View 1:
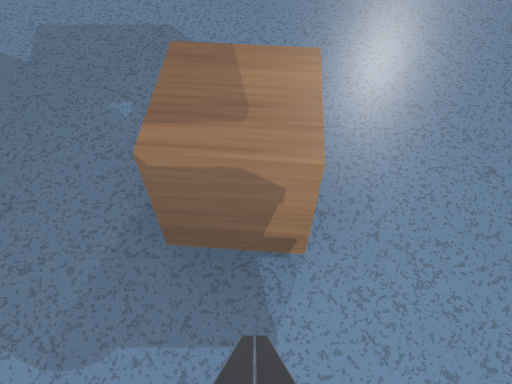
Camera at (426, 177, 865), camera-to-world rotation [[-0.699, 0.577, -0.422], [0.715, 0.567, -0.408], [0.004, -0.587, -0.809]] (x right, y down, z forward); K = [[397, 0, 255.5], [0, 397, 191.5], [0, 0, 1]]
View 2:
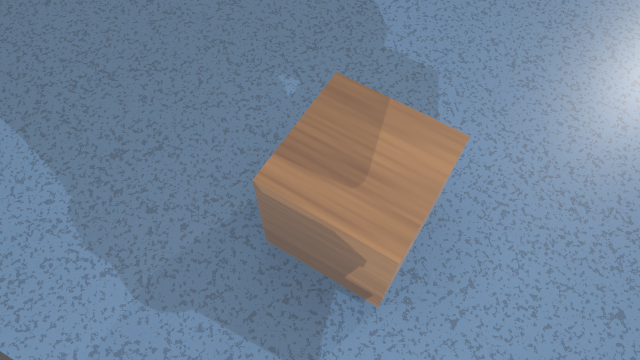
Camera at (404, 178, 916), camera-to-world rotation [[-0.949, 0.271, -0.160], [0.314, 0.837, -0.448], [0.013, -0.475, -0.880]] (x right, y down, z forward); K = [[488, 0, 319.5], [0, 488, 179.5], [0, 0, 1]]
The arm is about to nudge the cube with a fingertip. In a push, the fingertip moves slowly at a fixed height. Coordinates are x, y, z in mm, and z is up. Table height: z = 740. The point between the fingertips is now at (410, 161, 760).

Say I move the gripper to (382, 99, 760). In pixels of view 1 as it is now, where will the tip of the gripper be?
(182, 166)

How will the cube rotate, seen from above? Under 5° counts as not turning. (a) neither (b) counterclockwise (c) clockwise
c

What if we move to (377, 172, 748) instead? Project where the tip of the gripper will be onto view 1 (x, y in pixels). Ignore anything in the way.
(359, 320)

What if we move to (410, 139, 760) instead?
(196, 303)
